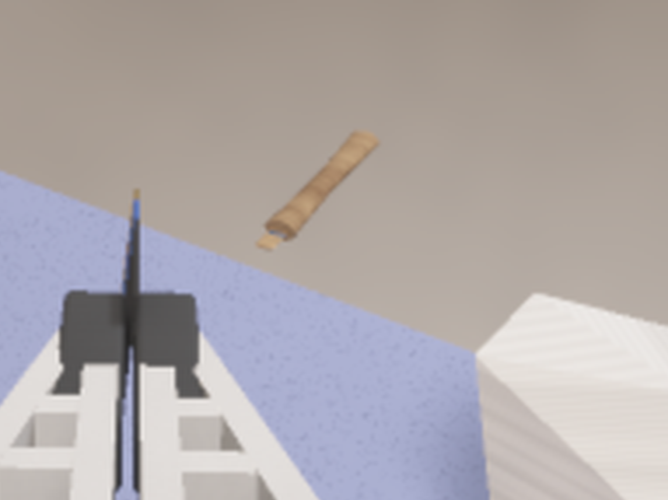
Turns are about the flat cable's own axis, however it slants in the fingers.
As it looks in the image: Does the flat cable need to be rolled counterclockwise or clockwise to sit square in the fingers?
Counterclockwise
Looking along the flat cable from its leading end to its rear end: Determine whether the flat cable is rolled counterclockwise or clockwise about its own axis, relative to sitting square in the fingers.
Counterclockwise
